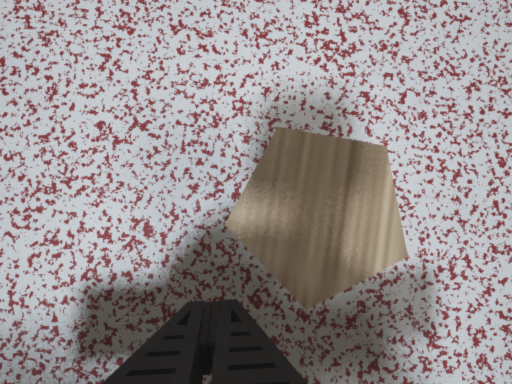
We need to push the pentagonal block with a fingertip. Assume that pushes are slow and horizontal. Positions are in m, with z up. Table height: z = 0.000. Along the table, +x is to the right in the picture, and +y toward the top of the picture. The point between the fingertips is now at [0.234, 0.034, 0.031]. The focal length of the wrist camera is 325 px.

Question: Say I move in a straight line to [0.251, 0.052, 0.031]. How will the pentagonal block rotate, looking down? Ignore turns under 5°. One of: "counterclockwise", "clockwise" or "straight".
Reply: straight

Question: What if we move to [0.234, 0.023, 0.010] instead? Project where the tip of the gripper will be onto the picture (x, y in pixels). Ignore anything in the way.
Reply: [220, 332]

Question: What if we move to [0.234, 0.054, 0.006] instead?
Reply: [221, 237]

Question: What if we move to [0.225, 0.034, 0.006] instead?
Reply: [196, 296]
